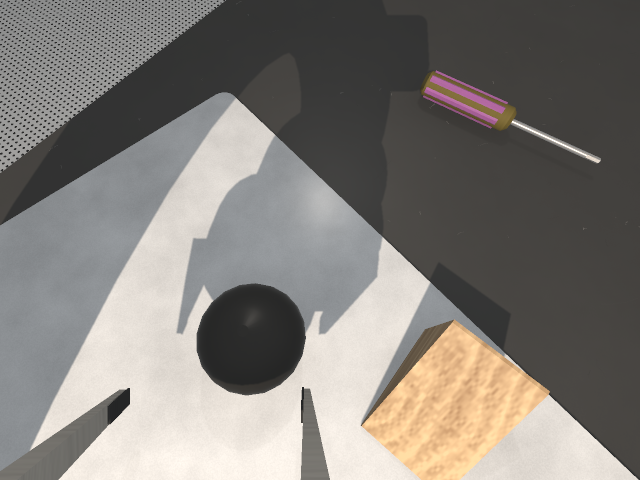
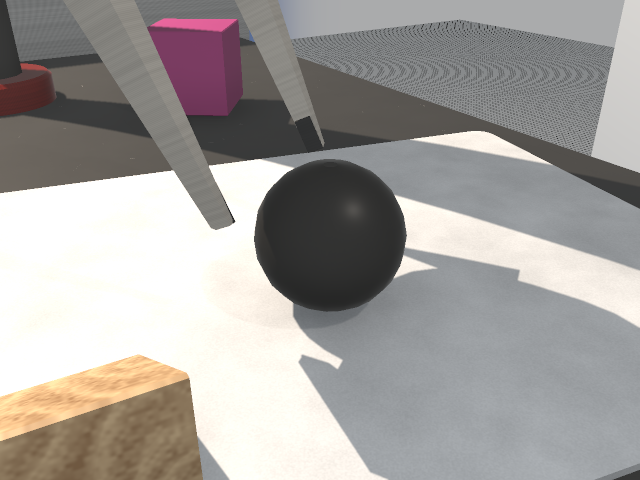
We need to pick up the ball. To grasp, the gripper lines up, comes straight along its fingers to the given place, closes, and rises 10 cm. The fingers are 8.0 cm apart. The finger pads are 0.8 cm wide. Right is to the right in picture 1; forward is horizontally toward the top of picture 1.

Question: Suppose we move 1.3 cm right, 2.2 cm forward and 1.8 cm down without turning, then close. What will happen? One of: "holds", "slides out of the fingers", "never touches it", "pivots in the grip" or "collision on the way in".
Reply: holds

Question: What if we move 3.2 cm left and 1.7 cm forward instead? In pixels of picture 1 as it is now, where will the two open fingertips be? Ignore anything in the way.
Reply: (71, 356) and (237, 356)
